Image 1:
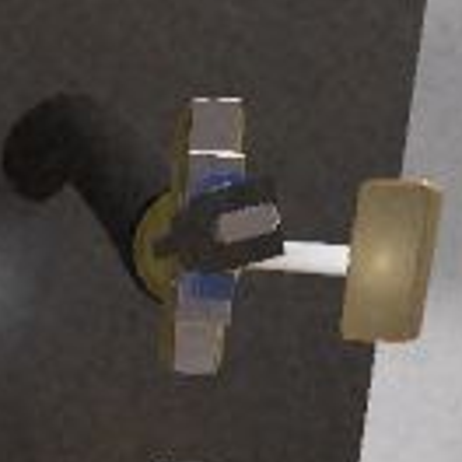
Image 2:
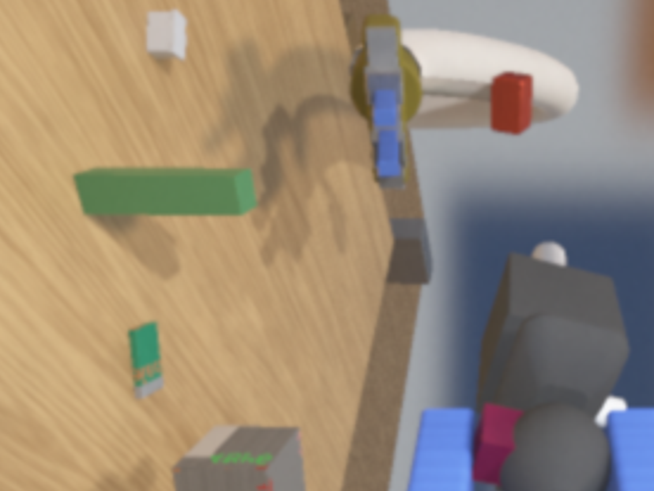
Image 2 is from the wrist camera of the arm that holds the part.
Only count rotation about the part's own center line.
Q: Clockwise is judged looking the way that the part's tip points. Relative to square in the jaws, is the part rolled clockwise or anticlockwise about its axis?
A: Clockwise

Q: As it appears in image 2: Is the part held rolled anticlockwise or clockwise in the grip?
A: Clockwise

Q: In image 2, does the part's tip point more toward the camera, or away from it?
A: Away

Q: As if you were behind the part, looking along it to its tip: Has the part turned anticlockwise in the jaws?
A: No
